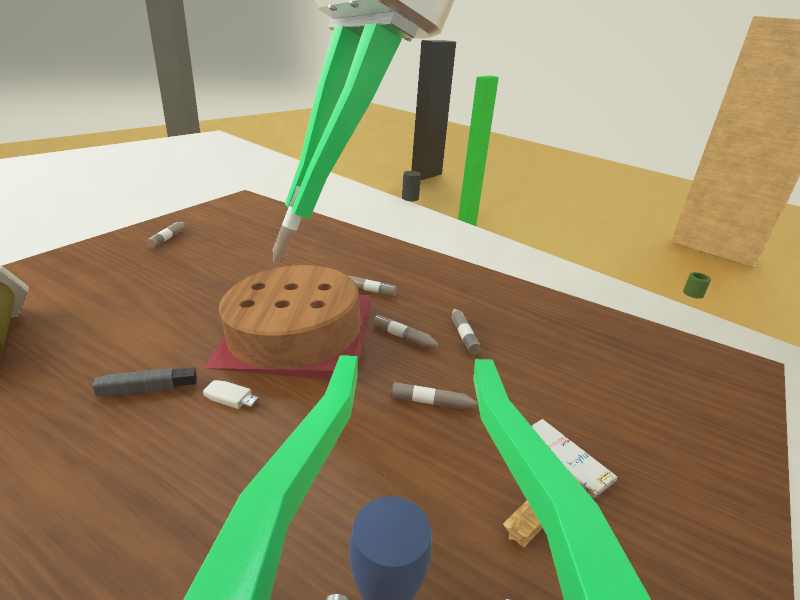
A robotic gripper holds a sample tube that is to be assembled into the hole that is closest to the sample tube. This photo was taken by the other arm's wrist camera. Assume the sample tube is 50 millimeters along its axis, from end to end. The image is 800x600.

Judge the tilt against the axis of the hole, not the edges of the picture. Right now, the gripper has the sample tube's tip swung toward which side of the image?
Left

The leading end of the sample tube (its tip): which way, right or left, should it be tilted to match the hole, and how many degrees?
Right, 29°

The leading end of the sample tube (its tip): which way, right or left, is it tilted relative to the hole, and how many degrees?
Left, 29°

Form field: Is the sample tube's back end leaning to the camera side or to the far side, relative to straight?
The back end leans 8° to the far side.

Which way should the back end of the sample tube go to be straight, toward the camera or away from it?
Toward the camera, by 8°.

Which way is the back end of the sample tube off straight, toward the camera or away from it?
Away from the camera, by 8°.
